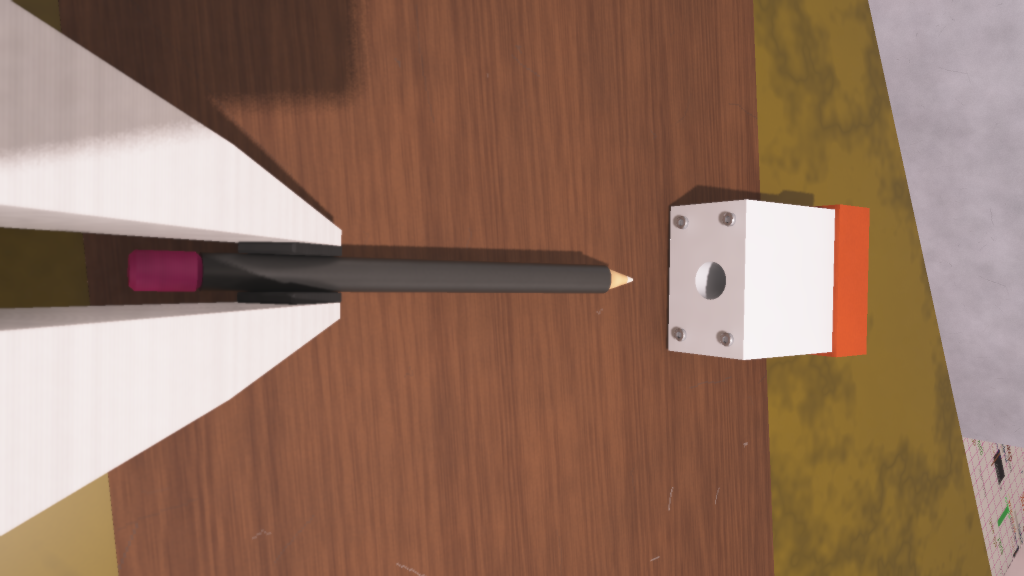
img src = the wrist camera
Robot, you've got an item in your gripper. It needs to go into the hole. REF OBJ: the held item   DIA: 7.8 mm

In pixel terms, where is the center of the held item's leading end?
(632, 279)
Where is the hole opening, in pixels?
(710, 280)
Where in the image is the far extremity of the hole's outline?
(695, 280)
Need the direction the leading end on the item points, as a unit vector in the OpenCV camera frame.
[0.85, 0.01, 0.53]
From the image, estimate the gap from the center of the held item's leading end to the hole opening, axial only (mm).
33
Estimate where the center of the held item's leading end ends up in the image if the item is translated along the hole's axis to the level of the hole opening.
(710, 280)
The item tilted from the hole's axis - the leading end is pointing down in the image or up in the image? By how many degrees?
0 degrees
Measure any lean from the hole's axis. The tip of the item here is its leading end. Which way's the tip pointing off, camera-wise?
Toward the camera.
